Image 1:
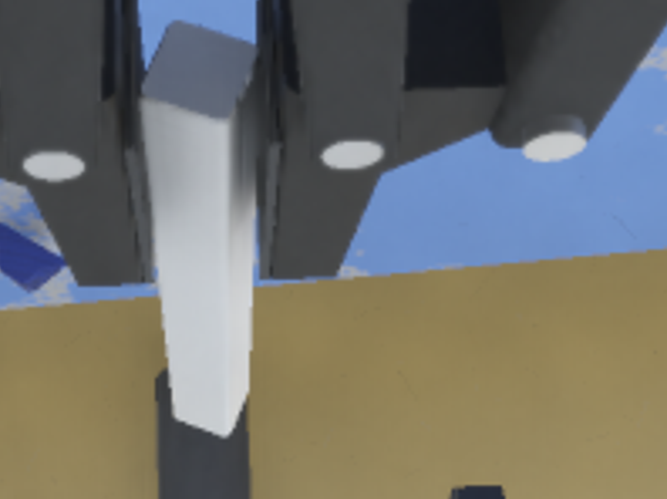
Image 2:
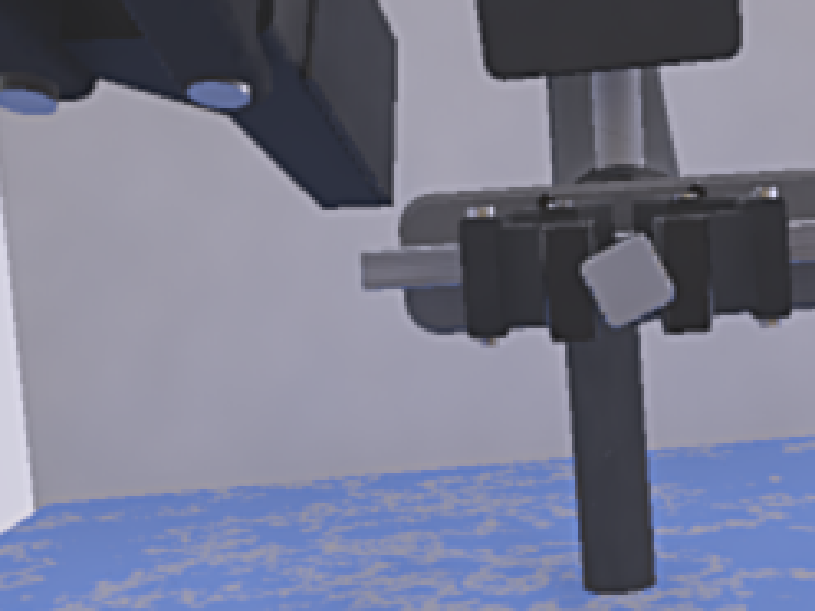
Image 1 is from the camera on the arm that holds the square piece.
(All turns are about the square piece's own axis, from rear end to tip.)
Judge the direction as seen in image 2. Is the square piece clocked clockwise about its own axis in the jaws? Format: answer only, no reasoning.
No
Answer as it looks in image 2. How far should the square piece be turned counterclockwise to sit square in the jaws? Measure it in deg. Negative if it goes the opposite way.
-23.5
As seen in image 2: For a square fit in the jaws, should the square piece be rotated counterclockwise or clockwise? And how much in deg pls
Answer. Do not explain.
Clockwise, 23.5 deg
